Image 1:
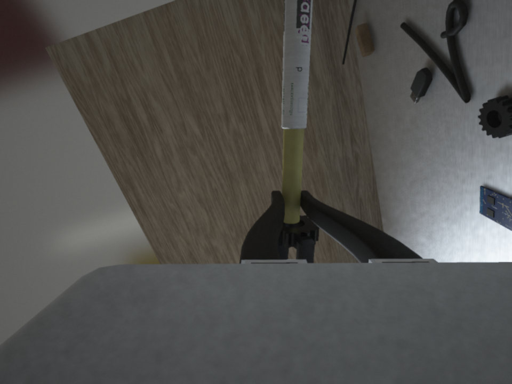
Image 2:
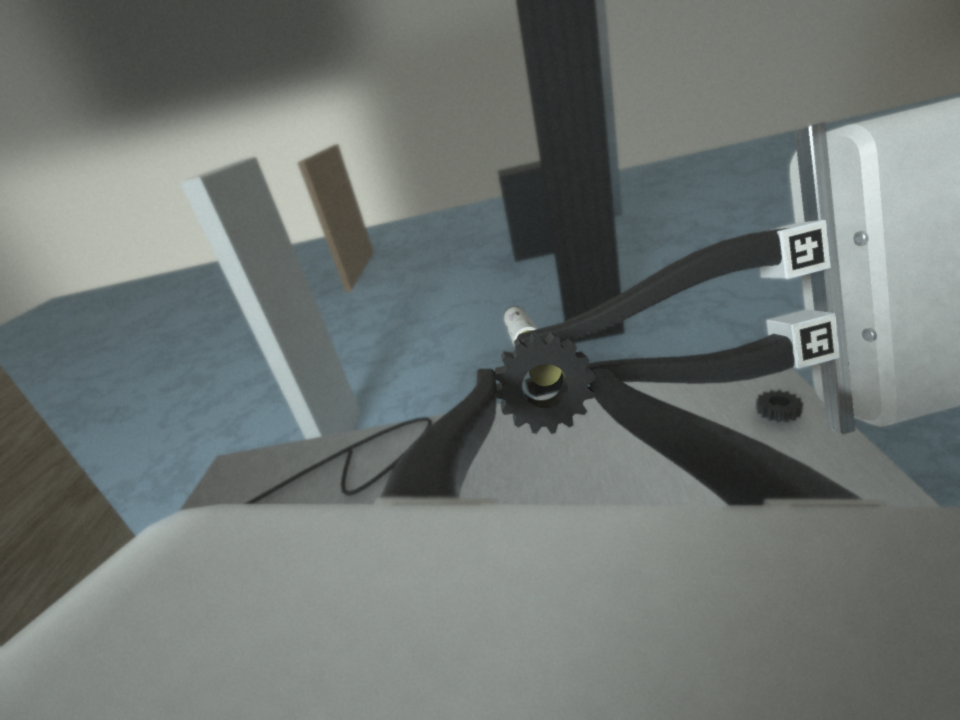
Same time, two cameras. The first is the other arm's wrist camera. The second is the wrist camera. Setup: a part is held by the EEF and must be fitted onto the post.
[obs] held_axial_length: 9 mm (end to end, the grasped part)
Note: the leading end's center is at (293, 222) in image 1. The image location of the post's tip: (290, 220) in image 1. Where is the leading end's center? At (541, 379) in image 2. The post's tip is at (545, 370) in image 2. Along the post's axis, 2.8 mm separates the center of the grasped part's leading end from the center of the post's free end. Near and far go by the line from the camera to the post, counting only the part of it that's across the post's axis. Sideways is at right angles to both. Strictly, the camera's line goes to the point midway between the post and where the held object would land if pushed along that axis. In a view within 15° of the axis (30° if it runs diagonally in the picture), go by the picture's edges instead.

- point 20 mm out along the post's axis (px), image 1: (289, 249)
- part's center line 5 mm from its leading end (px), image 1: (292, 230)
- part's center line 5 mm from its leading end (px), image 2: (543, 382)
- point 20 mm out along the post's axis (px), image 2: (553, 384)
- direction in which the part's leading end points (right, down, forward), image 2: [0.00, -0.21, 0.98]
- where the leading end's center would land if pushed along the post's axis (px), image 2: (540, 377)
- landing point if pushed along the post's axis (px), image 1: (293, 218)
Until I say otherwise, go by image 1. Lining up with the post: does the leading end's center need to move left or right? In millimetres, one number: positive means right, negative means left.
-1.8
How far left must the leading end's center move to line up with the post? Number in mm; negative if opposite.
1.8
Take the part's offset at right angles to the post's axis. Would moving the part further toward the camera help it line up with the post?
Yes
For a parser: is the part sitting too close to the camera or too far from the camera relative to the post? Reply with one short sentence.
It is too far from the camera.
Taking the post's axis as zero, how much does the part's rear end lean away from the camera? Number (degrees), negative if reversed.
0
